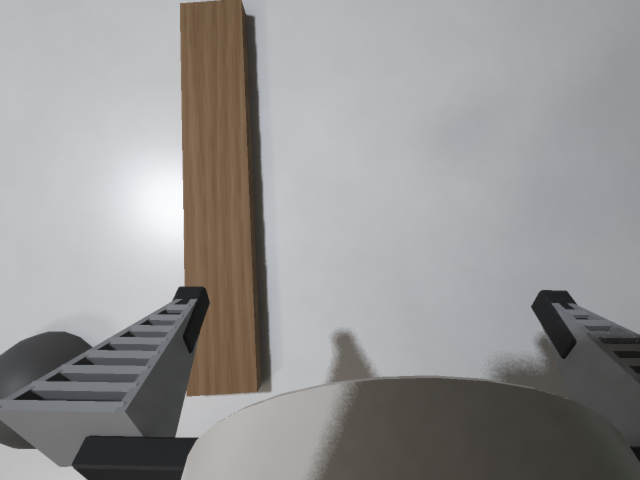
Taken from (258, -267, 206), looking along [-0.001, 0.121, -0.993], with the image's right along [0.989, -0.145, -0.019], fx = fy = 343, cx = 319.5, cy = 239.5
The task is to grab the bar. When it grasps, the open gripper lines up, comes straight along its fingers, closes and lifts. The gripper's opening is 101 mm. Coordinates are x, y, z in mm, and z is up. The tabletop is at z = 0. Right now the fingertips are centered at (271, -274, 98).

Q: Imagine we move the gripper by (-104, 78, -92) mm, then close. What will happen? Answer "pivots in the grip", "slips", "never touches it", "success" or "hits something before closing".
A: hits something before closing
